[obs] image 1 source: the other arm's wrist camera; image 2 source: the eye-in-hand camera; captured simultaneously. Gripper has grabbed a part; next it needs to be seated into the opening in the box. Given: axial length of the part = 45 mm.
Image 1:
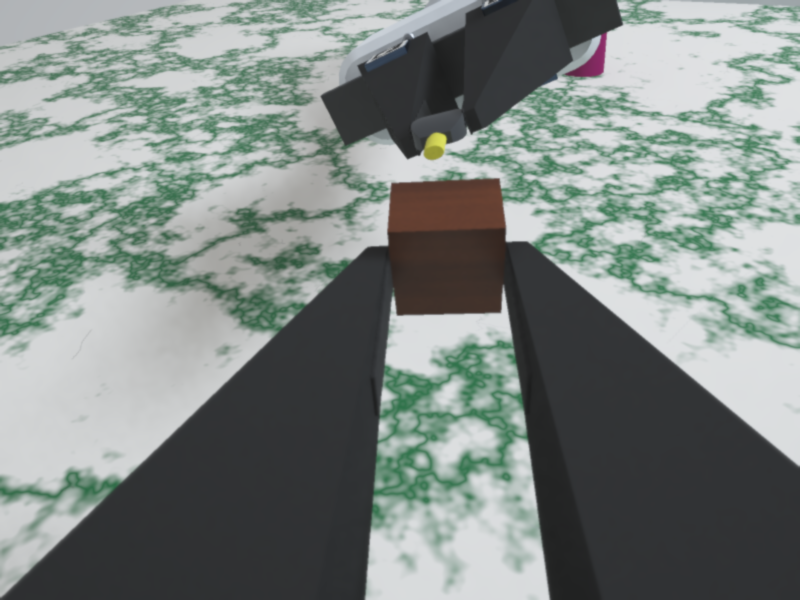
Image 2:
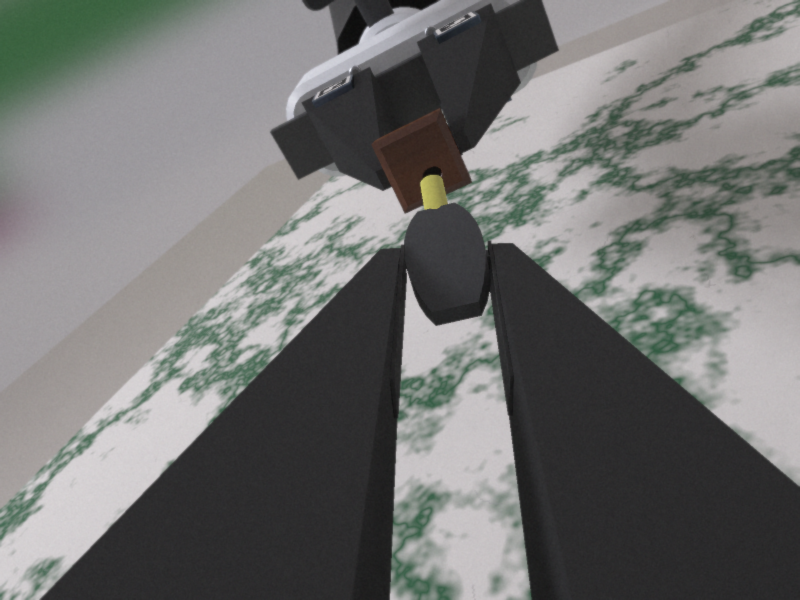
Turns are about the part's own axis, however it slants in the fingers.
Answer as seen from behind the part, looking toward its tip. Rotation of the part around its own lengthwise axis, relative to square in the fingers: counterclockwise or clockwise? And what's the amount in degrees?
10° counterclockwise
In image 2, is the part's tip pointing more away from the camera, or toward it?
Away
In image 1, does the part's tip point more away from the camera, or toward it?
Toward
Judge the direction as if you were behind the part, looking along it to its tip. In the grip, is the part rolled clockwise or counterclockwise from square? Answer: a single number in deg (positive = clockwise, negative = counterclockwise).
-10
